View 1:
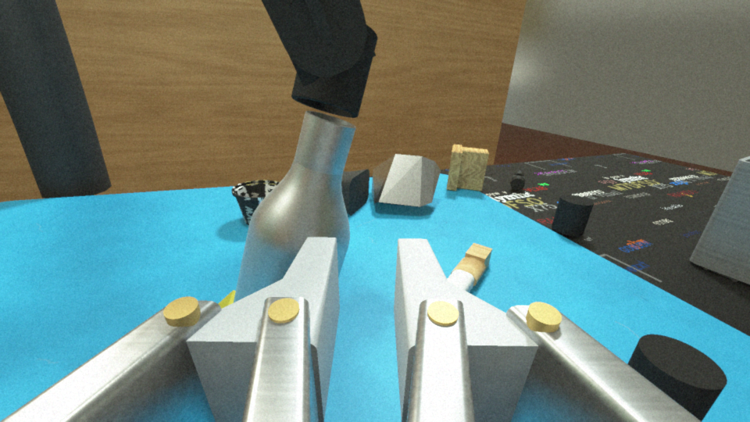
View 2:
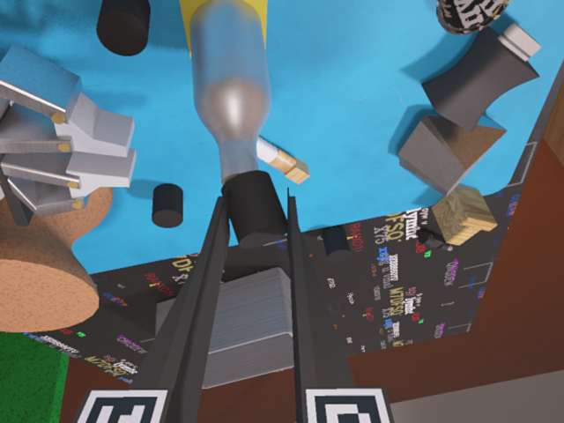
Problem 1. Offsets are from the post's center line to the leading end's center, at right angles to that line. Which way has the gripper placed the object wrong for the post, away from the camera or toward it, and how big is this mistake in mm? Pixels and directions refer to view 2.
Toward the camera, 2.7 mm.
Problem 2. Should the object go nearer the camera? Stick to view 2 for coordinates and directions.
No
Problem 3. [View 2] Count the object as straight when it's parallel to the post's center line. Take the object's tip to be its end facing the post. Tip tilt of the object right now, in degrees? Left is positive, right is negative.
+13°
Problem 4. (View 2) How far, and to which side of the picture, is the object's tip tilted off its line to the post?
13° to the left
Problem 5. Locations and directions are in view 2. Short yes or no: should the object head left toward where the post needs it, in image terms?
Yes
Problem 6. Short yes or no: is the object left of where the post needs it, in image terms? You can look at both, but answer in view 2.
No
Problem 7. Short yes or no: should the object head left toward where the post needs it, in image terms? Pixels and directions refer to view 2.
Yes
